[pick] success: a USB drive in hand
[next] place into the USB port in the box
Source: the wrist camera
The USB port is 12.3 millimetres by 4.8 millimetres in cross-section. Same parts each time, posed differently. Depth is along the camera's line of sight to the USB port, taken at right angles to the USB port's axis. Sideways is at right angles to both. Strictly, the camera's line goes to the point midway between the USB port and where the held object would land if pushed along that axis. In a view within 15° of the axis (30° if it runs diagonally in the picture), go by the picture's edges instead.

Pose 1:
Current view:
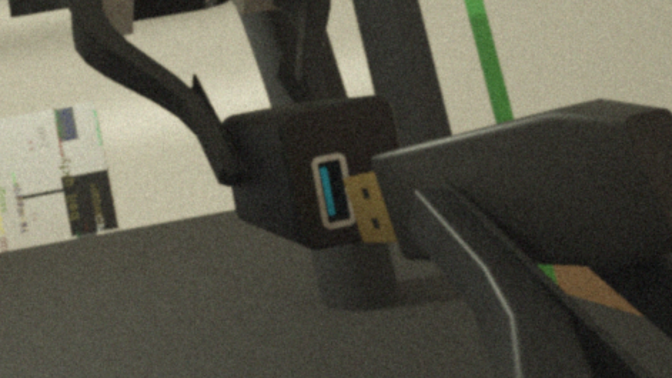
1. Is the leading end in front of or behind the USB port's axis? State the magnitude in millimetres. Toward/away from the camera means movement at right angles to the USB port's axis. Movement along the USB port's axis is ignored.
0.9 mm behind
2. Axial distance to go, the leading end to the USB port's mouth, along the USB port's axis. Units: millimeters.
9.1 mm

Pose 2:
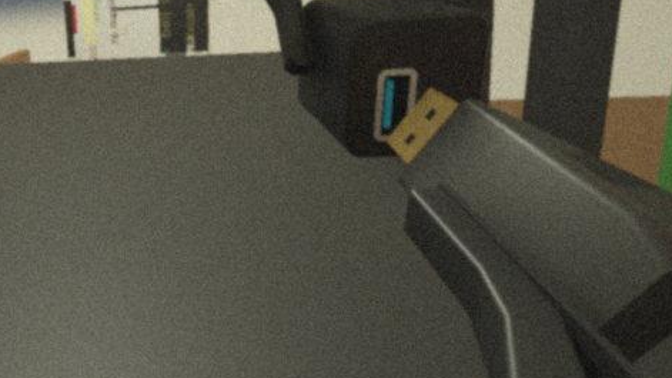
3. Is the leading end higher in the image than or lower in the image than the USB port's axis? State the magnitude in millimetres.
0.0 mm
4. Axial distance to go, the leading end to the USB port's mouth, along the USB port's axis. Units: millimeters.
9.0 mm

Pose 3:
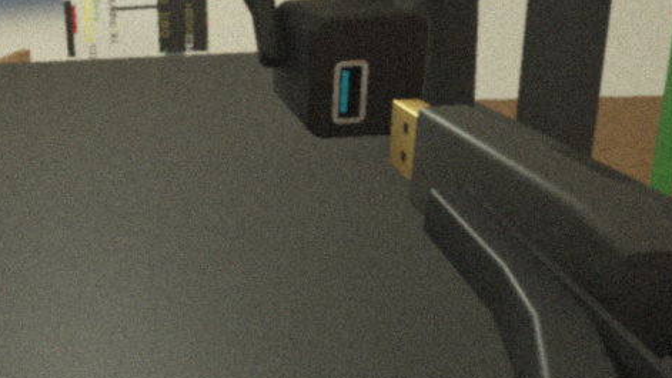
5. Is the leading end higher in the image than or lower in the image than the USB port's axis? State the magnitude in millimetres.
0.0 mm
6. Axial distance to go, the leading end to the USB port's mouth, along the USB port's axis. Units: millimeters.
26.4 mm

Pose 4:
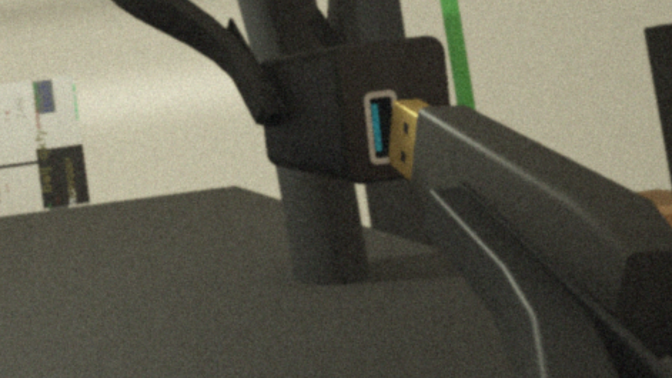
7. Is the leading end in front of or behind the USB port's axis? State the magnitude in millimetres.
4.0 mm in front
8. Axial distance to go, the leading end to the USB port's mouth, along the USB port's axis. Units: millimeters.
10.7 mm

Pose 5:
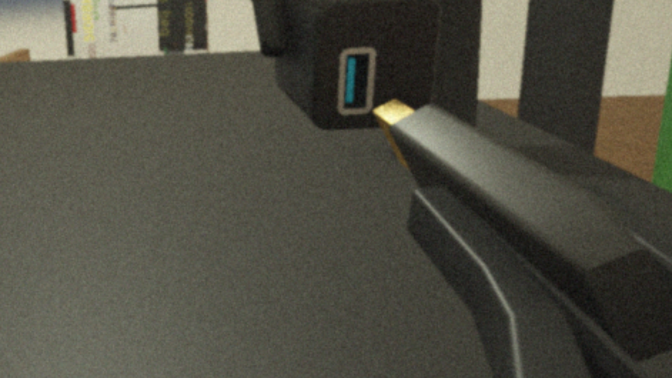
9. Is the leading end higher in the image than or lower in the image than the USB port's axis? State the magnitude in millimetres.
4.1 mm lower
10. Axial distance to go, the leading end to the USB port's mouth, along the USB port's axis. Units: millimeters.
20.5 mm

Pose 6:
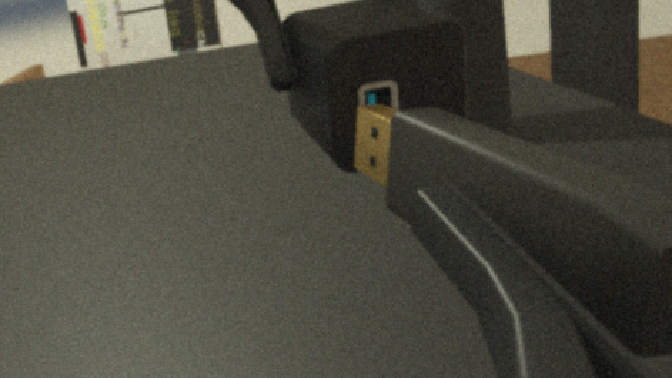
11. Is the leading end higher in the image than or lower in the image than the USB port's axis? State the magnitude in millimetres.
1.1 mm lower
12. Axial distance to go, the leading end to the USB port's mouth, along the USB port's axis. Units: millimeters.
7.5 mm

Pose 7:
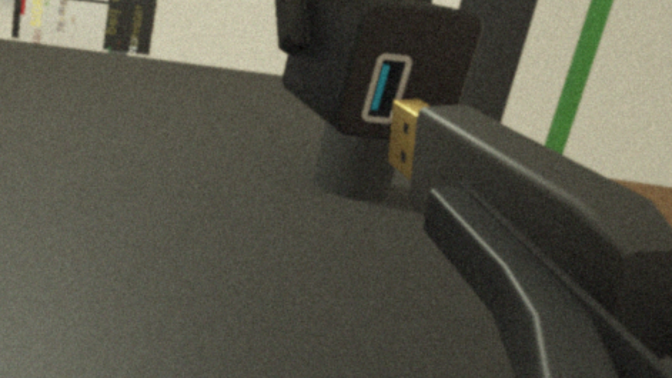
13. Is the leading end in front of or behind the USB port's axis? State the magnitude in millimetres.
2.1 mm in front
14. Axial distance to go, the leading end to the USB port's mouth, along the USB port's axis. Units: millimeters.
15.9 mm

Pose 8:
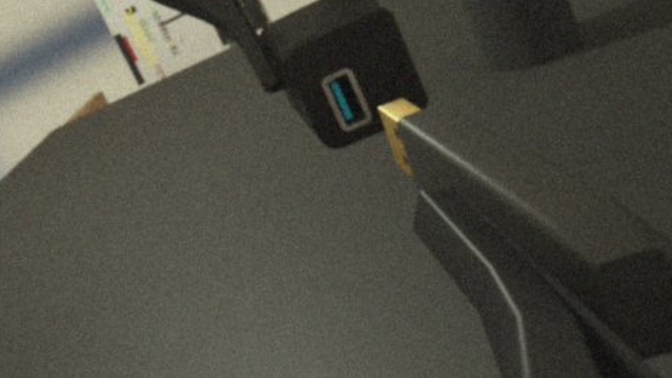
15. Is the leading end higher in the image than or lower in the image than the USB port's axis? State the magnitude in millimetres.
2.5 mm higher
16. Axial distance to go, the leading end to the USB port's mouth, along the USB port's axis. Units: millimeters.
30.2 mm
